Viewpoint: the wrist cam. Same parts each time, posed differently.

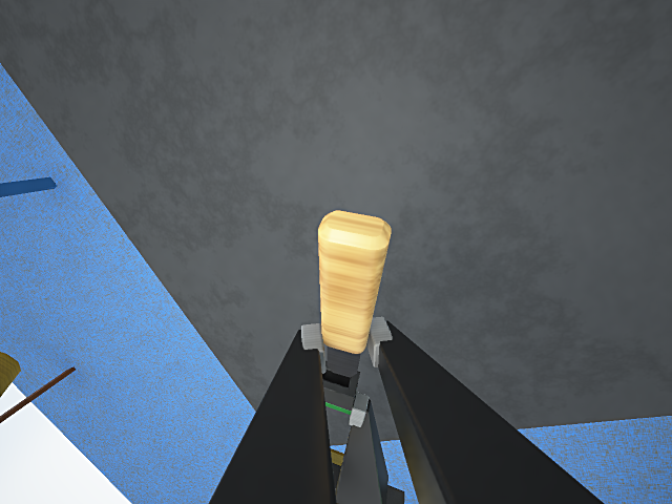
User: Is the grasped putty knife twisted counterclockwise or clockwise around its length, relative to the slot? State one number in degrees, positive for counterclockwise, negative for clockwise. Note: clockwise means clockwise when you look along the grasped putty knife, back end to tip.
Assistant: 2
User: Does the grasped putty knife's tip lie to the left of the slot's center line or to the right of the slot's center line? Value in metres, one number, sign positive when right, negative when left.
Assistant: 0.0041
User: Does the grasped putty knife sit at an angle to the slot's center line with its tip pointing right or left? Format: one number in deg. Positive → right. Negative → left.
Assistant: 0
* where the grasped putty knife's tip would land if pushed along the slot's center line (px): (340, 381)
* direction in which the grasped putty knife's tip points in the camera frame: [0.00, 0.68, 0.74]
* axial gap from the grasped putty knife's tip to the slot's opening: 0.0095 m

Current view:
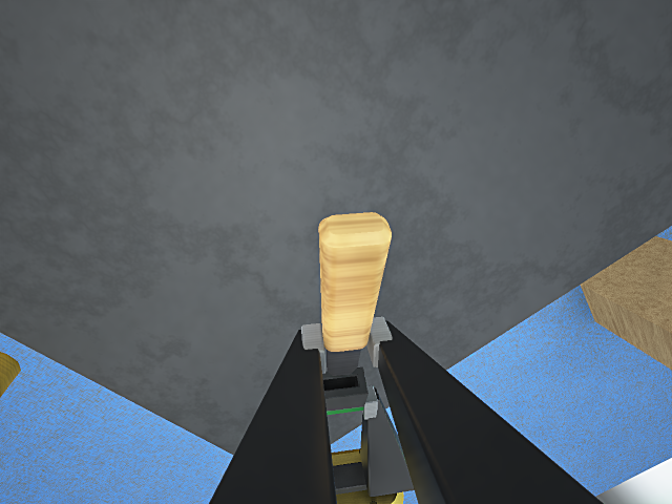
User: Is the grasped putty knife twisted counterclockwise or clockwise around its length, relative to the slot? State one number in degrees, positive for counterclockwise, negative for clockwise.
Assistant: 0
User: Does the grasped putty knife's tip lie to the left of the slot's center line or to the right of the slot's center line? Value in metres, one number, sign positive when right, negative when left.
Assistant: 0.0000
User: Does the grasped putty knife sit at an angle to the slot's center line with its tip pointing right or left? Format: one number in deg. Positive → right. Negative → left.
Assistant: 0
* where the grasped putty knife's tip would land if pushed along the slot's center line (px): (340, 382)
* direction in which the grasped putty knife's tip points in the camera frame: [0.00, 0.68, 0.74]
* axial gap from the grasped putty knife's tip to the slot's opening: 0.0113 m

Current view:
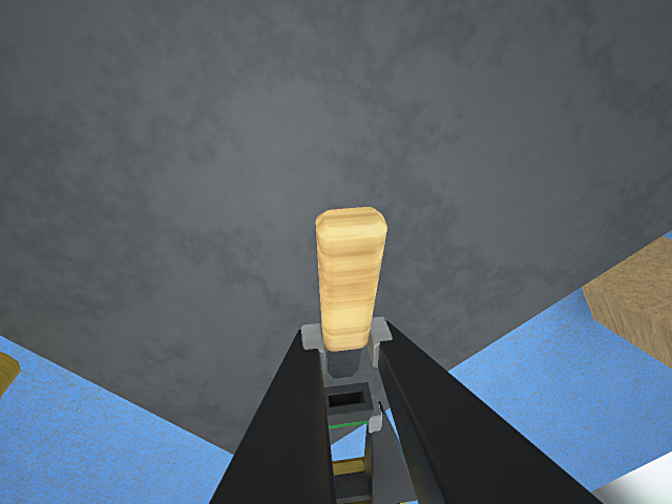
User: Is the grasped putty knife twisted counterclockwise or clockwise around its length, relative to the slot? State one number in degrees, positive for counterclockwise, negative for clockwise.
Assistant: 0
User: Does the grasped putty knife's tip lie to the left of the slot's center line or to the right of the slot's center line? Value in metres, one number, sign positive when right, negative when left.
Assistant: -0.0029
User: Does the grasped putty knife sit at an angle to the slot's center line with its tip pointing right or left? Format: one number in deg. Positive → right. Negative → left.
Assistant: 1
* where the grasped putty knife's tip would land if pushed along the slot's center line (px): (341, 388)
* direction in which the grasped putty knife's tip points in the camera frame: [0.02, 0.70, 0.71]
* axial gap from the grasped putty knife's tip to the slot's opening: 0.0170 m

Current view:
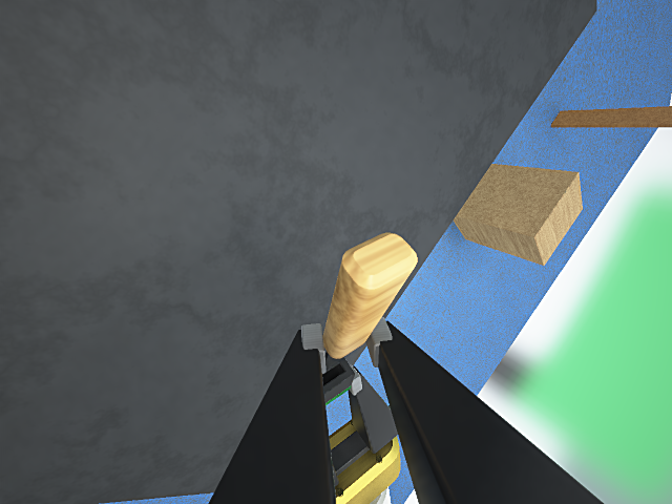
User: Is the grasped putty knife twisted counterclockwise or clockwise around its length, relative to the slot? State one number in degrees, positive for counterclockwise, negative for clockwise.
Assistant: 0
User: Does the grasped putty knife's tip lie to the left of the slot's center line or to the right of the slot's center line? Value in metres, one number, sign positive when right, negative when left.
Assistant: 0.0012
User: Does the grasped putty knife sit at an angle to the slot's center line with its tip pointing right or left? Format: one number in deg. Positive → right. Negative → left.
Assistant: -4
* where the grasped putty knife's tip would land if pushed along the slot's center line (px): (331, 377)
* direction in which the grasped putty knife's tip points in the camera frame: [-0.10, 0.56, 0.82]
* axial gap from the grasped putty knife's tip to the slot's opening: 0.0216 m

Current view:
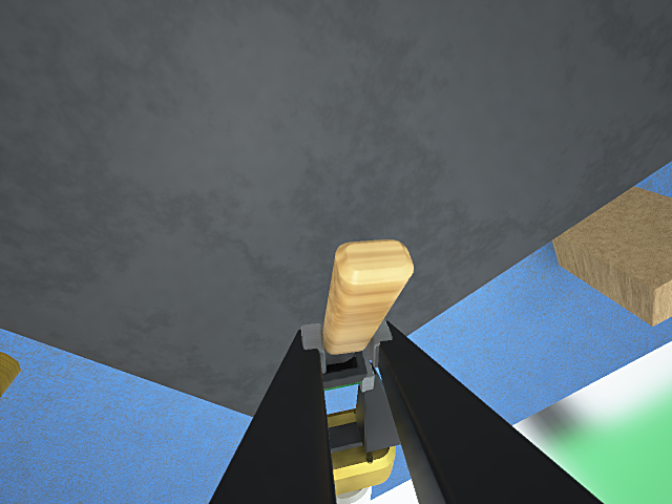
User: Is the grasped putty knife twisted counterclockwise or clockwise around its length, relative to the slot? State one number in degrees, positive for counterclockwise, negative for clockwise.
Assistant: -2
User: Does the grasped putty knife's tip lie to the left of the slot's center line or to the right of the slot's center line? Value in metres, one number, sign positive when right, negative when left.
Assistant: -0.0026
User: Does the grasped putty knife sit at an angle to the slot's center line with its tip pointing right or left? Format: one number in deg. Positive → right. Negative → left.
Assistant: -2
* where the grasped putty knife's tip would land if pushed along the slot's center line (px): (334, 365)
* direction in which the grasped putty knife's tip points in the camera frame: [-0.07, 0.56, 0.83]
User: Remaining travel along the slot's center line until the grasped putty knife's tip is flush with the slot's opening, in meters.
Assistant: Can't tell exactly when looking along the axis: about 0.0000 to 0.0110 m. A look from the side would help.

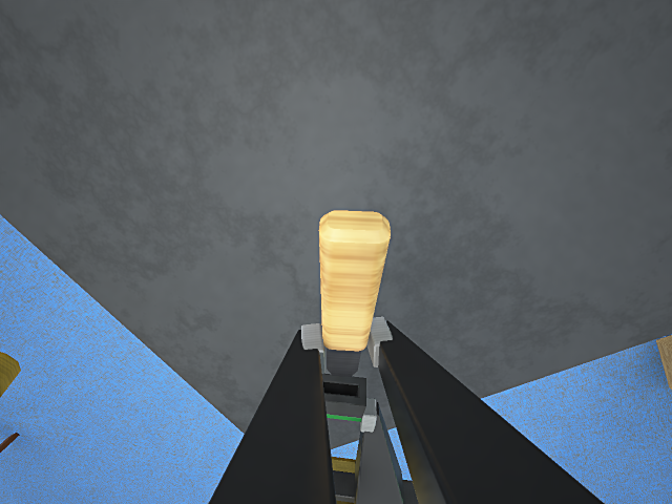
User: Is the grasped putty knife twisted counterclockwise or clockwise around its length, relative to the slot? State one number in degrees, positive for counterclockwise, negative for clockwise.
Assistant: 2
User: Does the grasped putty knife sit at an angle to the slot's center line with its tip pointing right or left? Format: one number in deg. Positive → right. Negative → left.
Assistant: 0
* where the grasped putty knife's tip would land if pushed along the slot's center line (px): (340, 383)
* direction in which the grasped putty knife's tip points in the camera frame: [0.00, 0.69, 0.73]
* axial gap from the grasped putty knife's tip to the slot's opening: 0.0111 m

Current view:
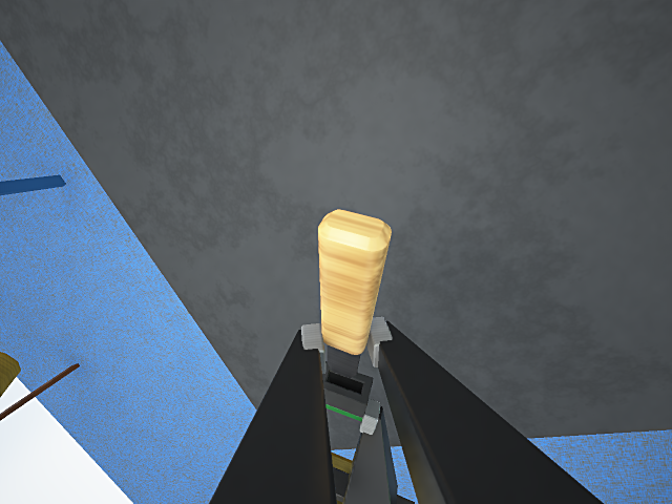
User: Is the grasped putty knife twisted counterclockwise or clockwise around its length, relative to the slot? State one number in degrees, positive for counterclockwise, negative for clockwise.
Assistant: -3
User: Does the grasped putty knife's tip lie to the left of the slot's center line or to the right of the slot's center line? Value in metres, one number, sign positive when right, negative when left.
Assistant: -0.0020
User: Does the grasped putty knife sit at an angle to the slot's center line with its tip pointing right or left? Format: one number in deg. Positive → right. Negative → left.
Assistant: 0
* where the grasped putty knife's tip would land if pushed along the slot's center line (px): (340, 379)
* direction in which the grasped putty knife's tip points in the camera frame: [0.00, 0.68, 0.74]
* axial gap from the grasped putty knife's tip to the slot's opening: 0.0069 m

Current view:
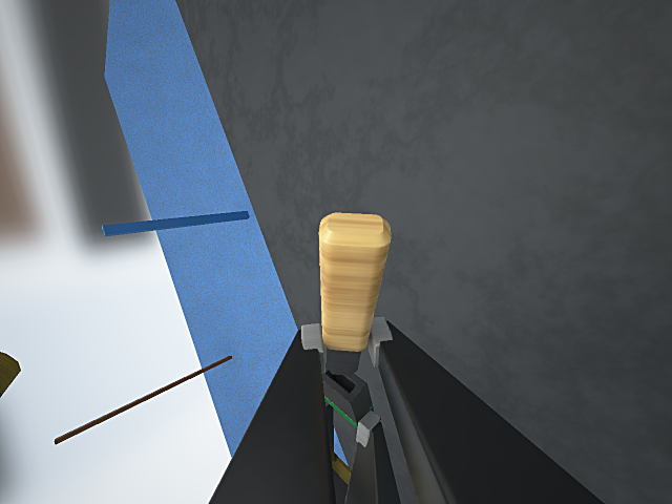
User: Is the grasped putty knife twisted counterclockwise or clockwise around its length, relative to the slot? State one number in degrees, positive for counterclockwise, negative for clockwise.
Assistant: 38
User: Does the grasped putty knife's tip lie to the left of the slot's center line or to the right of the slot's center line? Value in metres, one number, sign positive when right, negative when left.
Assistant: 0.0013
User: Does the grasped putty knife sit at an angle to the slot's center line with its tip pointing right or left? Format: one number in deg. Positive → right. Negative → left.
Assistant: -8
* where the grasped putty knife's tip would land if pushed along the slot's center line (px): (346, 390)
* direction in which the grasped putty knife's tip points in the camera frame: [0.00, 0.68, 0.74]
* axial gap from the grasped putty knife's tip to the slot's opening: 0.0143 m
